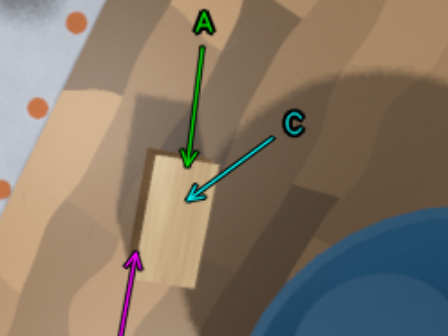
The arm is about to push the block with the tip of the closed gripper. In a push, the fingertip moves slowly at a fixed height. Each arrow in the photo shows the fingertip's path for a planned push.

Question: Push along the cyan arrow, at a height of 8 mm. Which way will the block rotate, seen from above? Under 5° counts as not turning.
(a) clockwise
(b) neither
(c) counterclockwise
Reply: c
